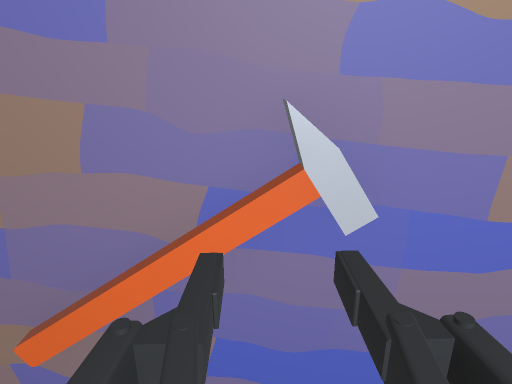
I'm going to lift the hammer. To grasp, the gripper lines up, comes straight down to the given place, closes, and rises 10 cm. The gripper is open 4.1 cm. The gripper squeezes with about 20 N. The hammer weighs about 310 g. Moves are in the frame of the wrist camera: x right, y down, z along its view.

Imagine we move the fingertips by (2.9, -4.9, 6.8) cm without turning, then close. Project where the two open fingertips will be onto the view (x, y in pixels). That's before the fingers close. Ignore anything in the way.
(285, 154) and (357, 154)

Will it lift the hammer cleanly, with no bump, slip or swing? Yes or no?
Yes

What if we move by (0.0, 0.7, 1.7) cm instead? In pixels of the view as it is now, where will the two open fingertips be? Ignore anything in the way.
(227, 274) and (324, 273)

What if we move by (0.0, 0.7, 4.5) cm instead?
(232, 262) and (313, 260)

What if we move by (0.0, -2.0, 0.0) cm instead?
(223, 214) and (334, 213)

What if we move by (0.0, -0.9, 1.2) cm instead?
(226, 238) and (327, 236)

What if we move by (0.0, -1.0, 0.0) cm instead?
(223, 240) and (334, 238)

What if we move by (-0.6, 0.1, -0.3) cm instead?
(206, 273) and (319, 271)

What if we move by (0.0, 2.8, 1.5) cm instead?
(227, 326) and (325, 324)
